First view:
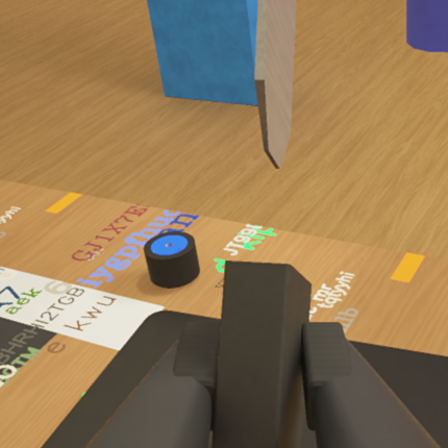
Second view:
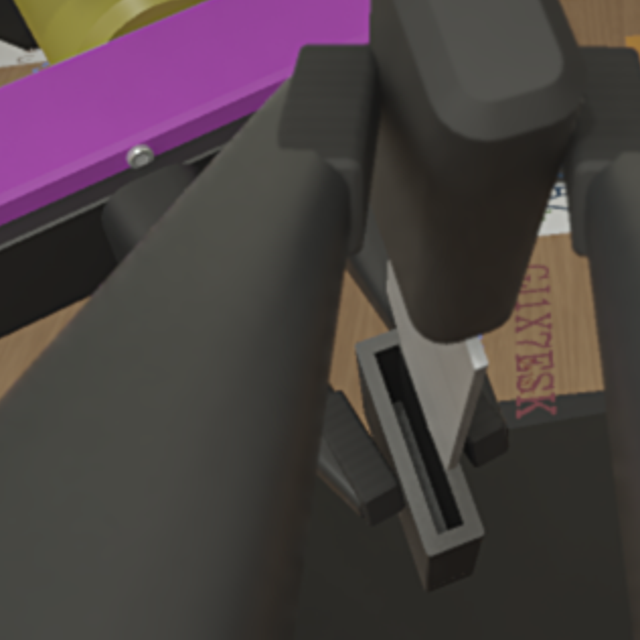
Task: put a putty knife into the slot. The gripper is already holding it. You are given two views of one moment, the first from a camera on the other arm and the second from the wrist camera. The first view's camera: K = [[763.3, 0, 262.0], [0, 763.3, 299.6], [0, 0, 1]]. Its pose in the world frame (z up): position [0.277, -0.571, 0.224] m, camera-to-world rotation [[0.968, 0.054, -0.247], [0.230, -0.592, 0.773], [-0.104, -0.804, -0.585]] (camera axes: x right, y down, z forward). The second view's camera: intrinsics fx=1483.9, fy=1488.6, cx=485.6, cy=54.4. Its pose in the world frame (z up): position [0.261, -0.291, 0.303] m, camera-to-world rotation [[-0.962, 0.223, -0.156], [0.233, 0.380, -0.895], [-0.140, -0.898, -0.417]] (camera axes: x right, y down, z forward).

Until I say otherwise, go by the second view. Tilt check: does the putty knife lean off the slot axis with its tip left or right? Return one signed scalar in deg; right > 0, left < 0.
-1.8
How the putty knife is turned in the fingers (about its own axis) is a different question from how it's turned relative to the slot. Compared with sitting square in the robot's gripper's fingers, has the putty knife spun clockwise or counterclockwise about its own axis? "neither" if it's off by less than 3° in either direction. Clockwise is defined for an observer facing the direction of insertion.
Counterclockwise
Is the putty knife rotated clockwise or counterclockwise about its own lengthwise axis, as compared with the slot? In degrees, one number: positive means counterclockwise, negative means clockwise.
-1.4
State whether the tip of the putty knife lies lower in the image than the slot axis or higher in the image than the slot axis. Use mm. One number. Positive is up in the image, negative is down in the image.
2.9
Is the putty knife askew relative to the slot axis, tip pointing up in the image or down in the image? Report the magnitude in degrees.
Up, 0.3°
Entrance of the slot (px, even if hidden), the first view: [273, 273]
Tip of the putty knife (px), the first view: [272, 160]
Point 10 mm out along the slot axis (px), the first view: [278, 211]
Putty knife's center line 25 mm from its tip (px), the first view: [279, 5]
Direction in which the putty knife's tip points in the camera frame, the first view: [-0.04, 1.00, -0.07]
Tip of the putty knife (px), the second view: [418, 390]
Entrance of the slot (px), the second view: [417, 436]
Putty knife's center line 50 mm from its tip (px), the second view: [434, 287]
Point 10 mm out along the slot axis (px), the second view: [417, 422]
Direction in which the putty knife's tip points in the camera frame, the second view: [-0.08, 0.44, 0.90]
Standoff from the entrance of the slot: 17.6 mm
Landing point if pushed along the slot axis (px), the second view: [418, 417]
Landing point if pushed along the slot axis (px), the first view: [264, 271]
